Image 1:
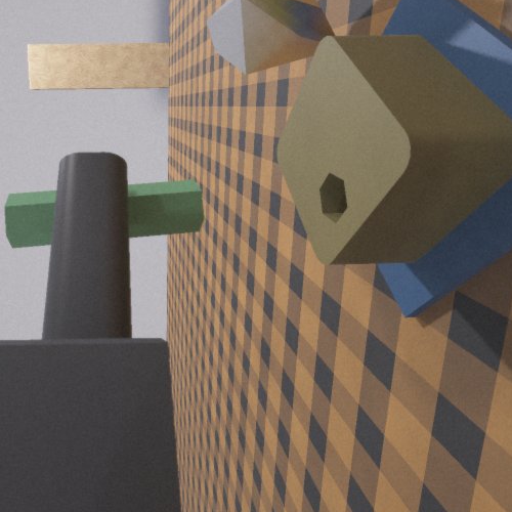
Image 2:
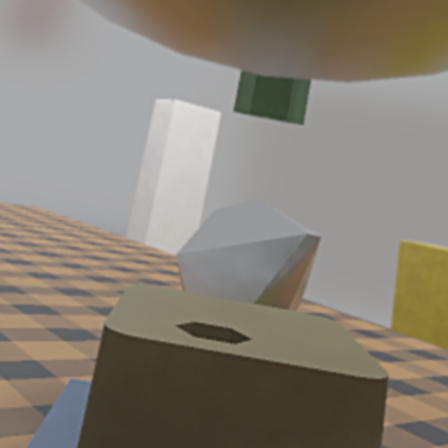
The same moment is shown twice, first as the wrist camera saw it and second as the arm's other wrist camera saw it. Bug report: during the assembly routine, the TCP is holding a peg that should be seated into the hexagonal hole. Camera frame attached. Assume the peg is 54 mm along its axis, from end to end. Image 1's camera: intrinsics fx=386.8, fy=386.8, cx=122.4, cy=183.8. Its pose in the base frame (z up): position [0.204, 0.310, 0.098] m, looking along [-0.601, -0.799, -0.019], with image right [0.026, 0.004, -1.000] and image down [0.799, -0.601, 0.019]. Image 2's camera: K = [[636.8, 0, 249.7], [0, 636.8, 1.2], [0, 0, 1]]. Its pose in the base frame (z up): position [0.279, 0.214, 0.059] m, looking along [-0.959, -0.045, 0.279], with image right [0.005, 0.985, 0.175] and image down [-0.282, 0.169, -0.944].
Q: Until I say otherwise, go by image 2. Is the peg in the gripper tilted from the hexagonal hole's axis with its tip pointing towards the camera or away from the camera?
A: Away
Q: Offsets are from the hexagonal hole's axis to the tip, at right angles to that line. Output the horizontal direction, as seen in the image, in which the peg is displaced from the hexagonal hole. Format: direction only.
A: right
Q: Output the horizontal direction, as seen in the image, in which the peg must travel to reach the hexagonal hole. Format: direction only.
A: left
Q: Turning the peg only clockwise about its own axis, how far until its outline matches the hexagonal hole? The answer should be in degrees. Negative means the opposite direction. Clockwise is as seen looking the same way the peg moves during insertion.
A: -6
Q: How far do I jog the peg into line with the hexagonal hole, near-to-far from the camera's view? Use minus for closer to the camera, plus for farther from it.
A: +4.3 mm
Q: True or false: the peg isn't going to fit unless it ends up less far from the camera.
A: False
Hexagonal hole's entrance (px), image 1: [332, 197]
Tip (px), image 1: [196, 205]
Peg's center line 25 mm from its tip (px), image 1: [111, 212]
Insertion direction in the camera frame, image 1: [1.00, -0.02, 0.02]
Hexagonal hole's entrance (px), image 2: [213, 332]
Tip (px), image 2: [268, 118]
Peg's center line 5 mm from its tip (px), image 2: [272, 95]
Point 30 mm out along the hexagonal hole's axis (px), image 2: [240, 179]
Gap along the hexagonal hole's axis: 43.3 mm
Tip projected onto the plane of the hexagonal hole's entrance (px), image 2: [230, 340]
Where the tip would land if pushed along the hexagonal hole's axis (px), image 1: [343, 202]
